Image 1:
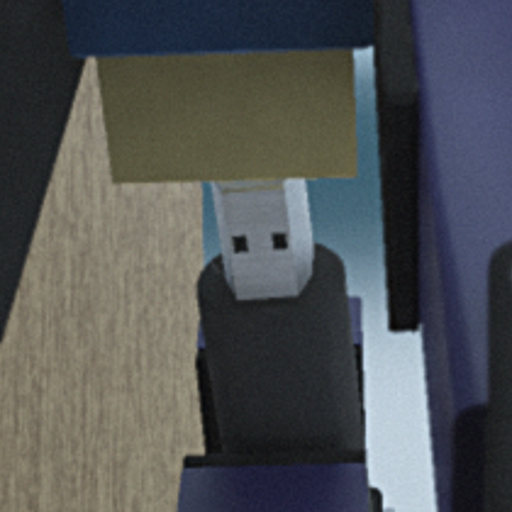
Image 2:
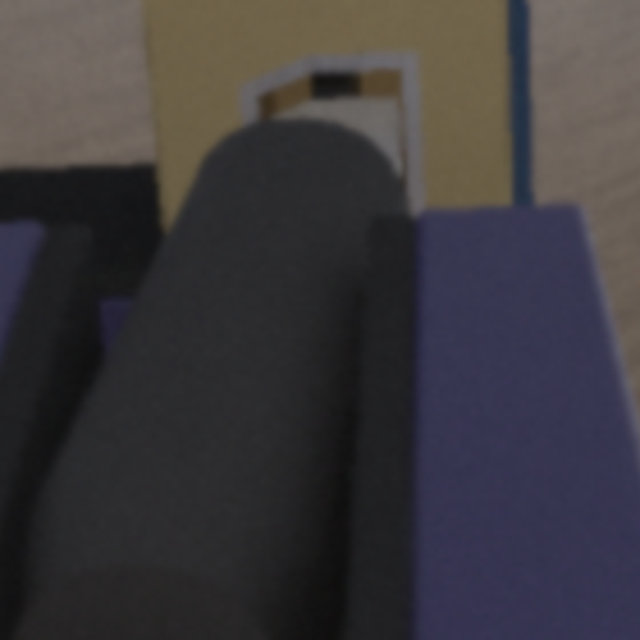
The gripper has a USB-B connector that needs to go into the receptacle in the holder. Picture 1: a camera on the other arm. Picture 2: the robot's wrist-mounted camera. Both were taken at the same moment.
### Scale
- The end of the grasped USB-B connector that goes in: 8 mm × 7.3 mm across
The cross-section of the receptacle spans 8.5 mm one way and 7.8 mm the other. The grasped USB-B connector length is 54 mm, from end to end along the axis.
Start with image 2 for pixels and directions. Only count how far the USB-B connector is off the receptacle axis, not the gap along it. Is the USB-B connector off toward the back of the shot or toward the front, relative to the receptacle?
Toward the front
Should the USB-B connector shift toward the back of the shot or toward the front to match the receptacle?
Toward the back
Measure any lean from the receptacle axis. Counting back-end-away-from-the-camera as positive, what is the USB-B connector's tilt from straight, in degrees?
-3 degrees
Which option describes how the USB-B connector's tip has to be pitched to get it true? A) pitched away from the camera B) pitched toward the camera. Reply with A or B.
B
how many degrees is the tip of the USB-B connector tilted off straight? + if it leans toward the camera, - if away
-3°
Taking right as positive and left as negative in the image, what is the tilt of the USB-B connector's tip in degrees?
4°
